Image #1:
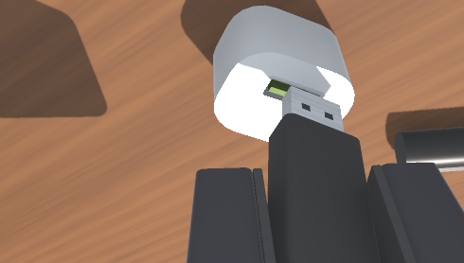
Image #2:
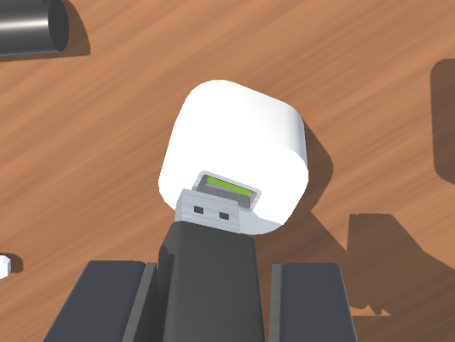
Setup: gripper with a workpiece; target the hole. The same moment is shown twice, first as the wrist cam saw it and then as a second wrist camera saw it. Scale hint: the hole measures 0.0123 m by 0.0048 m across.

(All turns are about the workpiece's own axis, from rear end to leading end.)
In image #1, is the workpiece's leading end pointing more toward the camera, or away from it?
away
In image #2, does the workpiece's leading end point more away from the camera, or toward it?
away
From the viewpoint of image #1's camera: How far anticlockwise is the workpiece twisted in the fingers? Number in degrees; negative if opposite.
-23
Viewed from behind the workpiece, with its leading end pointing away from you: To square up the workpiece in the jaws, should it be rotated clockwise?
no
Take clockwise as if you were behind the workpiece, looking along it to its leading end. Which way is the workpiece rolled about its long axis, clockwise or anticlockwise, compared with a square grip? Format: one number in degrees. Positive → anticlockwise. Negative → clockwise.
-23
